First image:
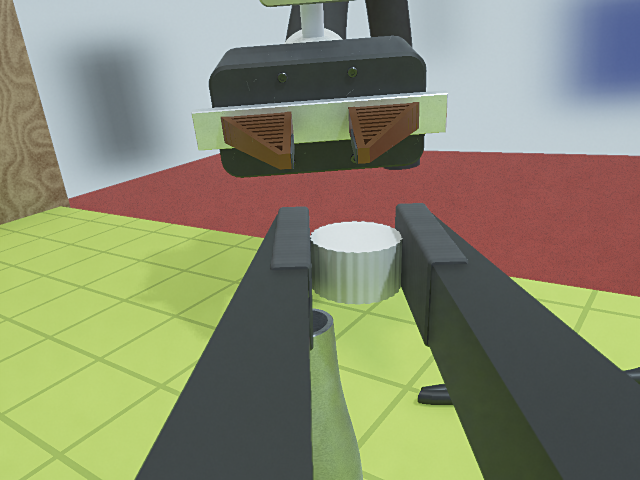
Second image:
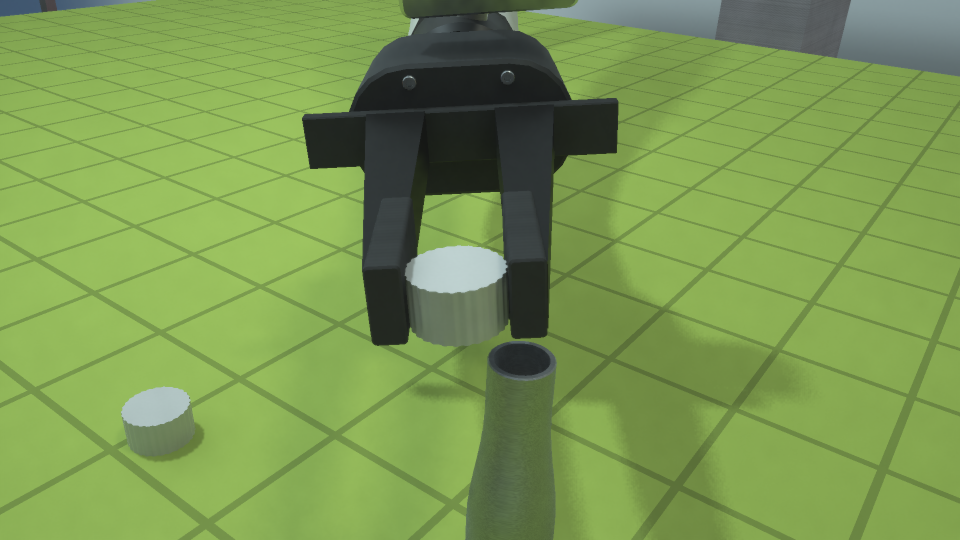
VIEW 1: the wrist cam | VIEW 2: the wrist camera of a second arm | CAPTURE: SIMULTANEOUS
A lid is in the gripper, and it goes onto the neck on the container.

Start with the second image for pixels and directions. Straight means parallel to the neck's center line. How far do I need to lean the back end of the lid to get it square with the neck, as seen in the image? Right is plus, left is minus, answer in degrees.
5°

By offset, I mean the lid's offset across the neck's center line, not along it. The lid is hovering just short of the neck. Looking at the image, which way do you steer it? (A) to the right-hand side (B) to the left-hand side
A

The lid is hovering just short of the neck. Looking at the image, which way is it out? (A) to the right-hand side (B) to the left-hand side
B
